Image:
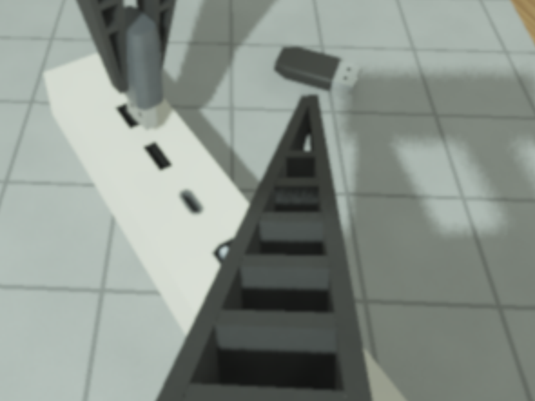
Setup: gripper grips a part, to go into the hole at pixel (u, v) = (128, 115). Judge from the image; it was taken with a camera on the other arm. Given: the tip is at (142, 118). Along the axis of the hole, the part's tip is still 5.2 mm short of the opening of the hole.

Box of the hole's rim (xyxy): [114, 102, 142, 129]
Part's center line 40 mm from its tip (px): (133, 25)
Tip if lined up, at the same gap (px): (127, 105)
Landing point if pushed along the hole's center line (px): (143, 128)

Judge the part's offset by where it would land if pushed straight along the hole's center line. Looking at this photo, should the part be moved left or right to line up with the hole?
It should be moved left.

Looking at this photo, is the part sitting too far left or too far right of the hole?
It's sitting too far right.

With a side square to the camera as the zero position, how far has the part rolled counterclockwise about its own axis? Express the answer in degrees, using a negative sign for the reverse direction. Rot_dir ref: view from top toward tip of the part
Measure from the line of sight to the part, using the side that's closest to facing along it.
30.0

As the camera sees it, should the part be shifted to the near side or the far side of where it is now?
the far side

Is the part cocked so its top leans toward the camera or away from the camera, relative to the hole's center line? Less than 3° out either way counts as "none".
none

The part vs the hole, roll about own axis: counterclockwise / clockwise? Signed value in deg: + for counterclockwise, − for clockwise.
6.3

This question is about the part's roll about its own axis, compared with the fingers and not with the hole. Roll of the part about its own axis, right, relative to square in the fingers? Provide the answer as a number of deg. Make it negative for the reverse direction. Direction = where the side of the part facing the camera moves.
0.0
